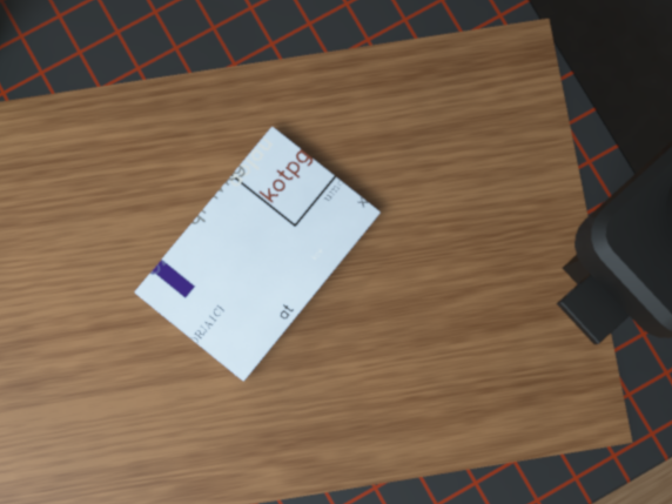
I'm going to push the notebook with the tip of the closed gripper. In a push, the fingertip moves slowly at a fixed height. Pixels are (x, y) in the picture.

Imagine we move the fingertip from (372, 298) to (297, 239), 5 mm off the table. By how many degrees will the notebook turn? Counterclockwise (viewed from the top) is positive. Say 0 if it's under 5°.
15
